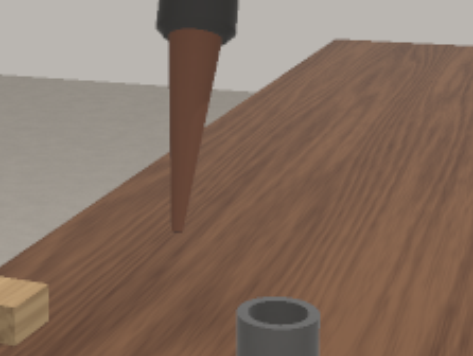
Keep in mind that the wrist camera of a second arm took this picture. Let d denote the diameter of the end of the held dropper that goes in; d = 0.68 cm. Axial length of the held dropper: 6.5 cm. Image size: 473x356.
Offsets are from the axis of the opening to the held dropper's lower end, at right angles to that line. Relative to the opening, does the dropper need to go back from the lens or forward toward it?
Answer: Back from the lens, 1.1 mm.
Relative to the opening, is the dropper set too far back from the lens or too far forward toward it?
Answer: Too far forward toward the lens, 1.1 mm.
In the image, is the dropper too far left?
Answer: Yes
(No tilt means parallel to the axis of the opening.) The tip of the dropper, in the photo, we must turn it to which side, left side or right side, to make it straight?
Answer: right
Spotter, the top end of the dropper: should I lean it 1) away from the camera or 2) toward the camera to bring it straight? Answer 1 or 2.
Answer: 2
